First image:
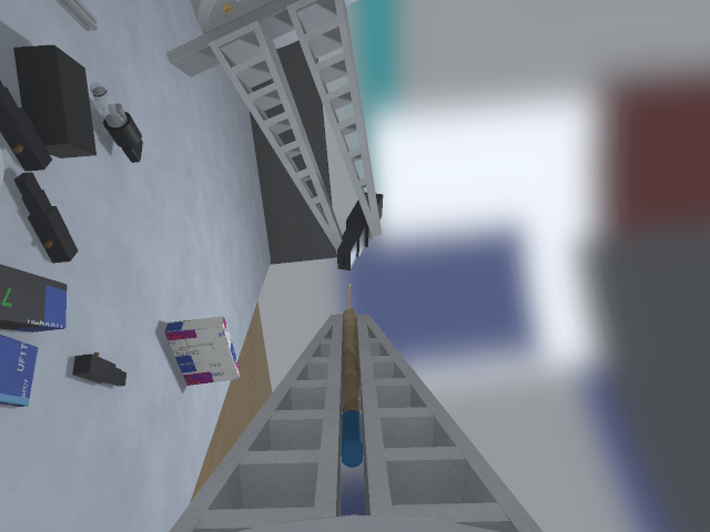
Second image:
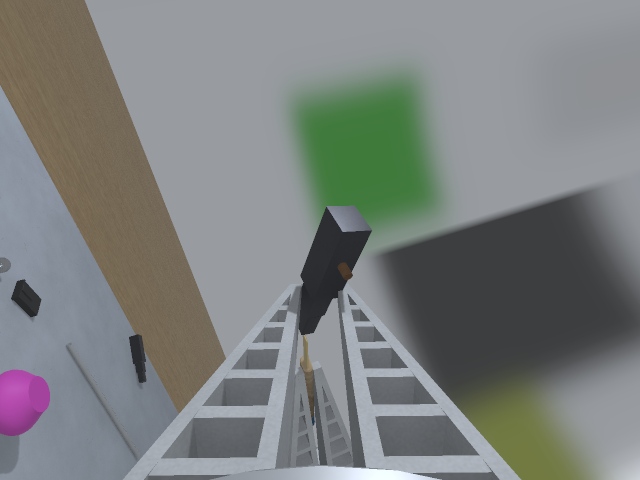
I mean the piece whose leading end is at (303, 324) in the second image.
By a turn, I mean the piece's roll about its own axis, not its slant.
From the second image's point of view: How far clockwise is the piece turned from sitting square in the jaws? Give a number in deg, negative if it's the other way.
-23
